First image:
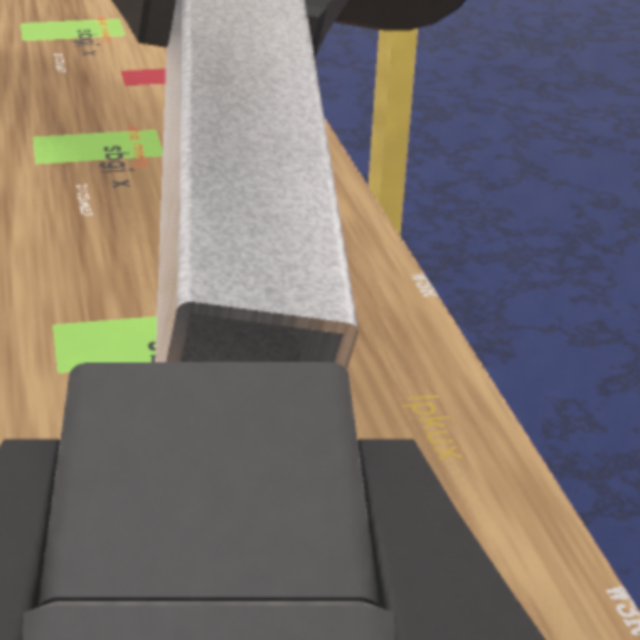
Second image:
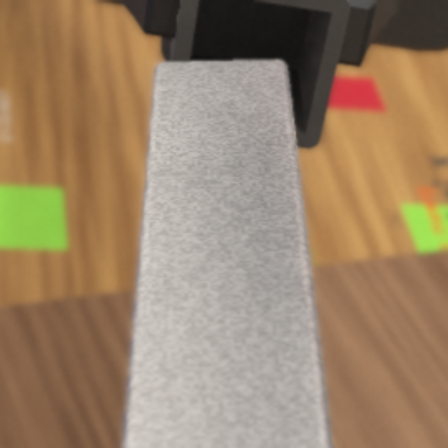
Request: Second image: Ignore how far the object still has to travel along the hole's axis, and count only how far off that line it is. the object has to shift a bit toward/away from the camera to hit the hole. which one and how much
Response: toward, 1.7 mm
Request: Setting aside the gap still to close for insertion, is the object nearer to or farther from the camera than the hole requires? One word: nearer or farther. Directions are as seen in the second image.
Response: farther
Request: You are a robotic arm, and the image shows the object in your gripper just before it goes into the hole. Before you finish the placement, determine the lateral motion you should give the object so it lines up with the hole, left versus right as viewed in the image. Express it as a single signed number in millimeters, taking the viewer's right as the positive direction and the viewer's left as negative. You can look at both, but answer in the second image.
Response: +4.1 mm
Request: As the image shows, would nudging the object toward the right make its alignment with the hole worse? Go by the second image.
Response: No
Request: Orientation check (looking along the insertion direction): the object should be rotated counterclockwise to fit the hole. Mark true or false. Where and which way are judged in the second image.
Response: False
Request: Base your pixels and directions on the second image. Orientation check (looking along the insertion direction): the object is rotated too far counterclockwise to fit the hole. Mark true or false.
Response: True
